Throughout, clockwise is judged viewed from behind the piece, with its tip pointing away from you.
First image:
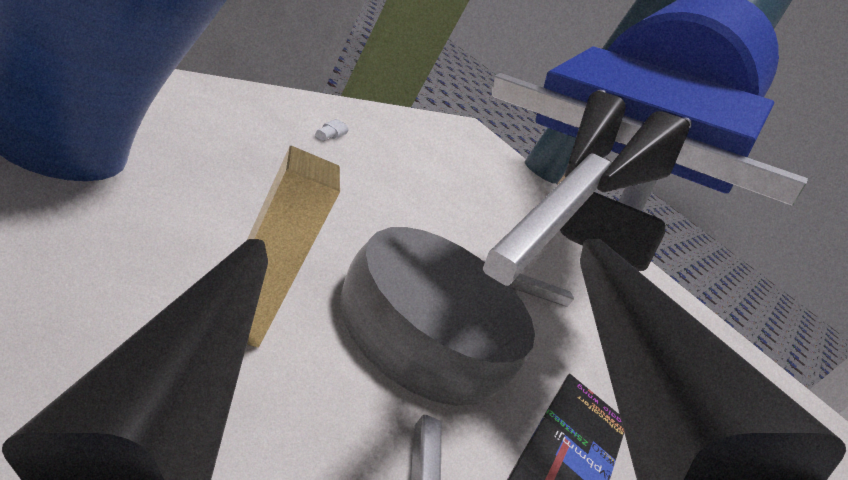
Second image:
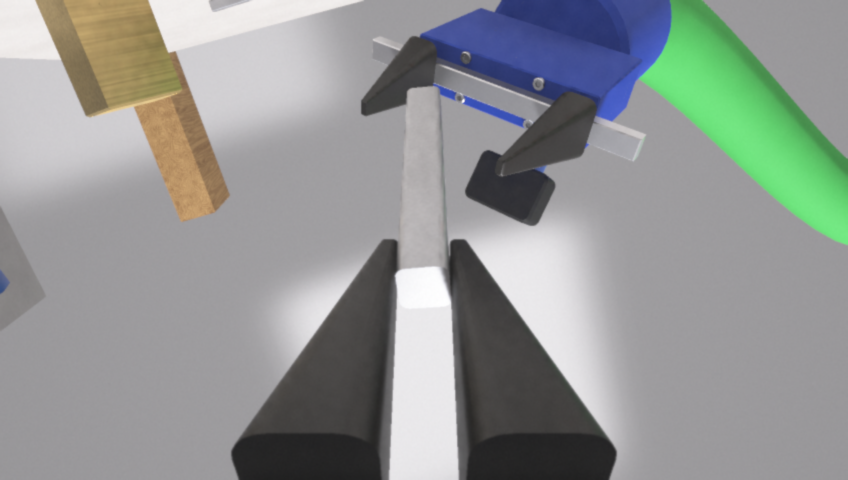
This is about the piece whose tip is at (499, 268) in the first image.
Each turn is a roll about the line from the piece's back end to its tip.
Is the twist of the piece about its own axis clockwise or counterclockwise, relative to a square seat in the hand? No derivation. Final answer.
counterclockwise

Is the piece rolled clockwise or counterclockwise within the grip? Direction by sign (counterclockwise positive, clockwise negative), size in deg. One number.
5.7
